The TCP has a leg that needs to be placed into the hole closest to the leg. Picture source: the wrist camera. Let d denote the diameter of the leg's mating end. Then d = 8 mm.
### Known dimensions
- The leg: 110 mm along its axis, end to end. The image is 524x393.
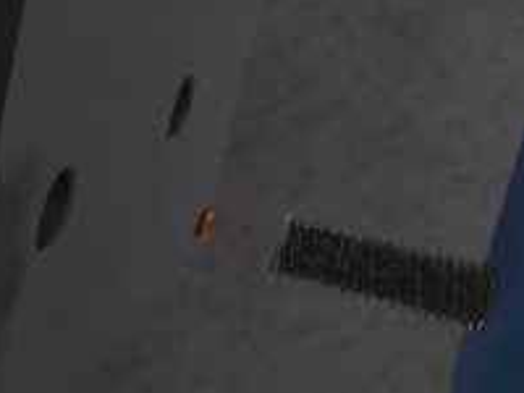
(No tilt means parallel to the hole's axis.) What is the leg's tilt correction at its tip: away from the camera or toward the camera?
The tip needs 4° away from the camera.
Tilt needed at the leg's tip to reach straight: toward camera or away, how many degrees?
Away, 4°
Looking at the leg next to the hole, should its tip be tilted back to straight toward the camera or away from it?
Its tip should be tilted back away from the camera.
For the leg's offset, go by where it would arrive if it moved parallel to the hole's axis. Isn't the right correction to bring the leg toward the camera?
Yes
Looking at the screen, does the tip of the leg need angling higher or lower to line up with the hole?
Higher
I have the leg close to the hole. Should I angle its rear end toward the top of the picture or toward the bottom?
Bottom
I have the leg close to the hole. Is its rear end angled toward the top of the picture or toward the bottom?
Top
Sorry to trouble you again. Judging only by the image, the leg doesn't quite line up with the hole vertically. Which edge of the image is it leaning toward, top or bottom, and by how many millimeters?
Top, 2.9 mm
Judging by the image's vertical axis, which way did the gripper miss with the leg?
Up
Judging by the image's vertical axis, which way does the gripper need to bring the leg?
Down
